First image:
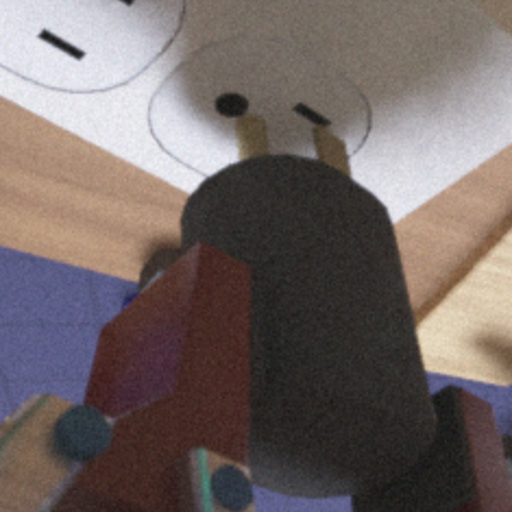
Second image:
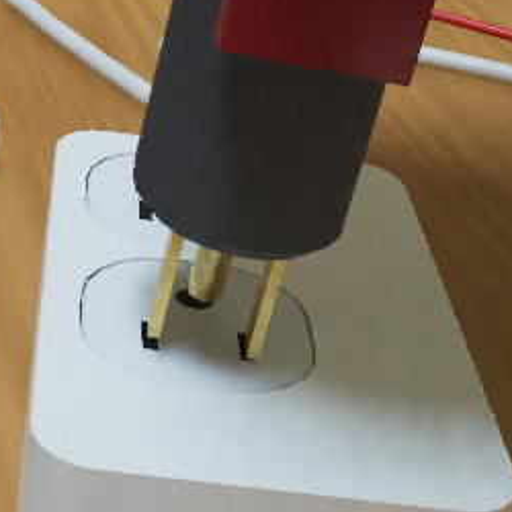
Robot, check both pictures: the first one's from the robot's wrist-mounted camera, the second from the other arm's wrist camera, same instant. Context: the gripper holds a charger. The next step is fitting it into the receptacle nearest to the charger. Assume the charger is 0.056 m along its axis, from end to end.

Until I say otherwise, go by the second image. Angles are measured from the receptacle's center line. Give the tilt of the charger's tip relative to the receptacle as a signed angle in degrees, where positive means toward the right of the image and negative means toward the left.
-5°

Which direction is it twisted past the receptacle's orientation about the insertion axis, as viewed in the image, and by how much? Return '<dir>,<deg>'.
clockwise,3

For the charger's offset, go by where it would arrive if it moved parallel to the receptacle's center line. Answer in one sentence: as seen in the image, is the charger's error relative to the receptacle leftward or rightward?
Its error is rightward.

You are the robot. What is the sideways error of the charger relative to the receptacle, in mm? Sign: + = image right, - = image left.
+0.7 mm

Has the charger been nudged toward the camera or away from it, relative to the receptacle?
Toward it

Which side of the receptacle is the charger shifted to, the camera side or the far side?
The camera side, 3.0 mm.
